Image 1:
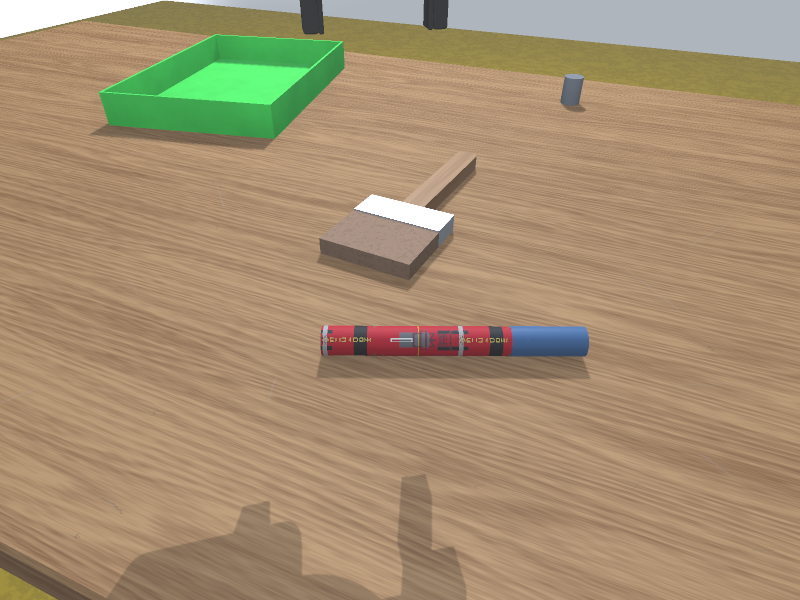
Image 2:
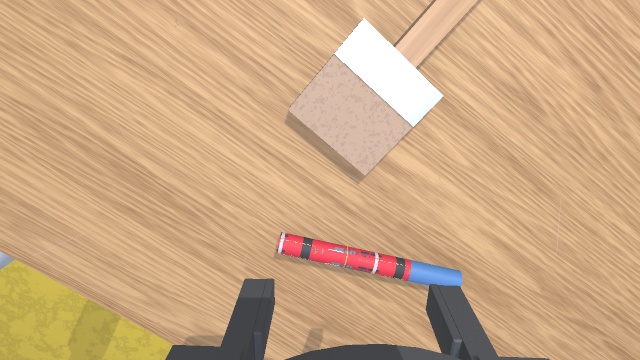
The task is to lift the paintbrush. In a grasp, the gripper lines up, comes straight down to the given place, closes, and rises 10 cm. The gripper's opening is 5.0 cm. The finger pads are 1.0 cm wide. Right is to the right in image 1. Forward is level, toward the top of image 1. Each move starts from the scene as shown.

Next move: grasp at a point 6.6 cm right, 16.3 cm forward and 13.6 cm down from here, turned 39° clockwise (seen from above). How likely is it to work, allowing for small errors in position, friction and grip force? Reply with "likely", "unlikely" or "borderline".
borderline

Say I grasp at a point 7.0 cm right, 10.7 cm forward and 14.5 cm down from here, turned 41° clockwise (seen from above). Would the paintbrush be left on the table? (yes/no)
yes

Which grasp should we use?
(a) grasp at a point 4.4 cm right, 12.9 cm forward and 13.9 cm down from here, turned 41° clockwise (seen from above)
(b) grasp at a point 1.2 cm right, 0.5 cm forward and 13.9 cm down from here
(a)

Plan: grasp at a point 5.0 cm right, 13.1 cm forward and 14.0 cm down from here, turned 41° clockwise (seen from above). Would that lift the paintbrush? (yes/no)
yes

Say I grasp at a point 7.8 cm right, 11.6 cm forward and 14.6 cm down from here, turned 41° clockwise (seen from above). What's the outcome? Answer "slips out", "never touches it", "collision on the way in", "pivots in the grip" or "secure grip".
collision on the way in

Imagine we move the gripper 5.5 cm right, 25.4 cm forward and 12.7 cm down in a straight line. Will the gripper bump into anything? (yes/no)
no

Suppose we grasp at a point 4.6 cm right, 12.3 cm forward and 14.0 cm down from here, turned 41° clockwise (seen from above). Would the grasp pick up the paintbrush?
Yes

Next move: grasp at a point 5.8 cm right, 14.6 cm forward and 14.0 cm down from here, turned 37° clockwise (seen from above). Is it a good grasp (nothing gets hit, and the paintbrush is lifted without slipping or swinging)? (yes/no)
yes

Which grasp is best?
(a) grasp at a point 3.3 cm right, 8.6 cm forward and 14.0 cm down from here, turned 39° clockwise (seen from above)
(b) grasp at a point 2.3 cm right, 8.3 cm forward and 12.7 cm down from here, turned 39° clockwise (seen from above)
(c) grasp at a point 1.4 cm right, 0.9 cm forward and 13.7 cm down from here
(a)

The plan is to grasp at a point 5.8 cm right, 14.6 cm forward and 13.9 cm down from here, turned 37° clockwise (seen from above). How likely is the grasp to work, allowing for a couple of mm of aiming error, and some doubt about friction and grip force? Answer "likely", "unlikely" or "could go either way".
likely
